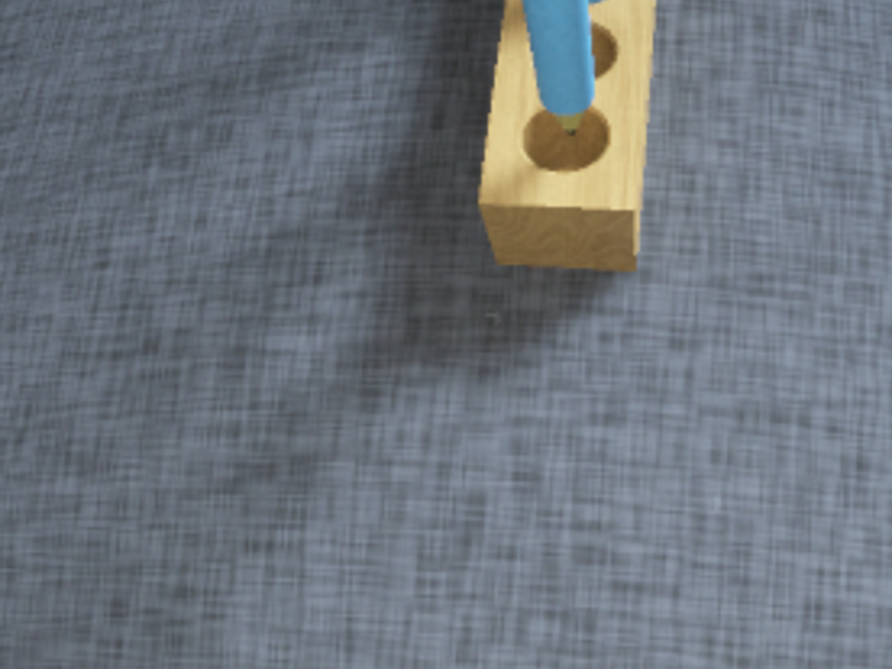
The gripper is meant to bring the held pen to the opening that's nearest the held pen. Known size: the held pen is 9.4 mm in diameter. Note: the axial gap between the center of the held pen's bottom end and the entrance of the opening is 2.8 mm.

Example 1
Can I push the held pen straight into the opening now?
Yes. It's lined up and straight, so push it straight in.
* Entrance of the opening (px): (564, 135)
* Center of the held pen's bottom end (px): (571, 133)
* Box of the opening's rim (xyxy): [521, 102, 607, 170]
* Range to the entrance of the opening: 20.4 cm
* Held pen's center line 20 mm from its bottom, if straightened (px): (563, 72)
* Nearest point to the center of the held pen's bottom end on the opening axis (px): (563, 128)
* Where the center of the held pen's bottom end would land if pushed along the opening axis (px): (572, 141)
